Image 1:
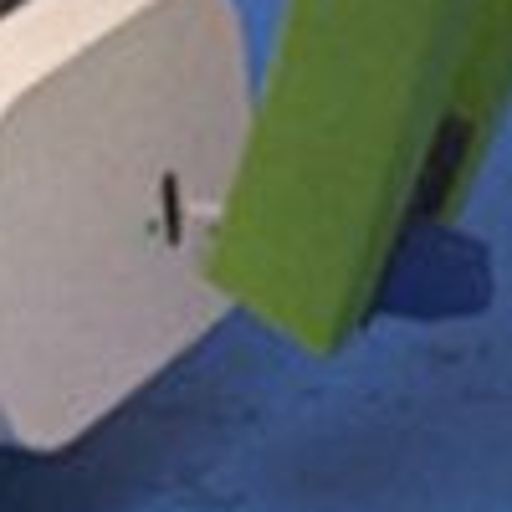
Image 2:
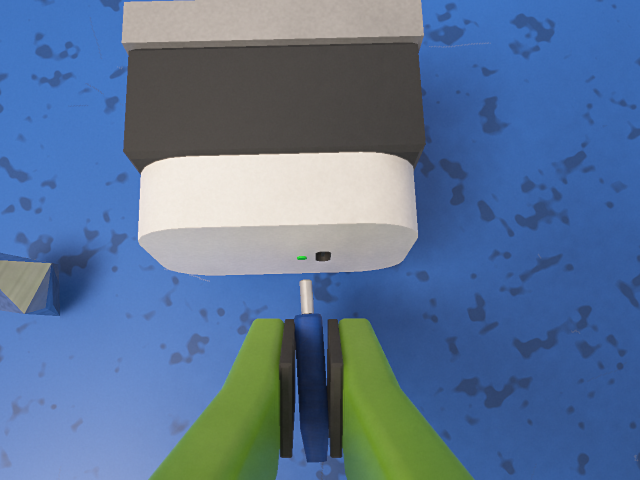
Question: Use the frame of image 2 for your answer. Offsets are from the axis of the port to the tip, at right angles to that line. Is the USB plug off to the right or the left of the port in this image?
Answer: The left

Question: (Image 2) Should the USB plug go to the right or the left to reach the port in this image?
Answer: The right

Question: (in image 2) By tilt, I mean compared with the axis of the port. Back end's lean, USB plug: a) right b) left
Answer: a

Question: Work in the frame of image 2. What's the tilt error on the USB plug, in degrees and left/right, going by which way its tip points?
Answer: 2° left
